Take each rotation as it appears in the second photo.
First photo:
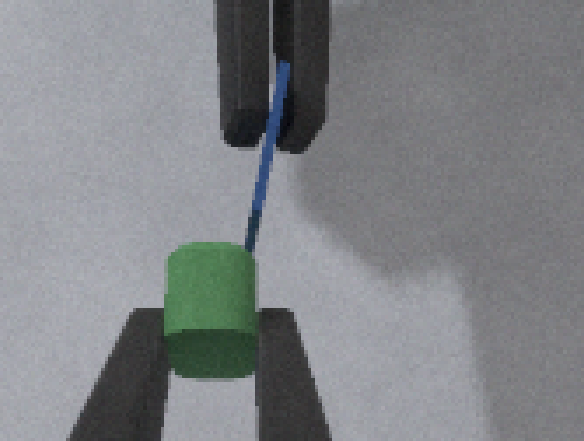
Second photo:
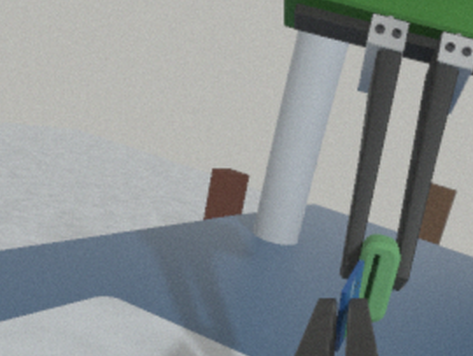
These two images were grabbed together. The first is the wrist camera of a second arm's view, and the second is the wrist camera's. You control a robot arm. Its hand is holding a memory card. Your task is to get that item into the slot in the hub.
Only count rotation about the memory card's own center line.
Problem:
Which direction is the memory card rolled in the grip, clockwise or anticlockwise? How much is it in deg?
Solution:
clockwise, 8 degrees

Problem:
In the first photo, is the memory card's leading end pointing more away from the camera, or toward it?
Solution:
toward
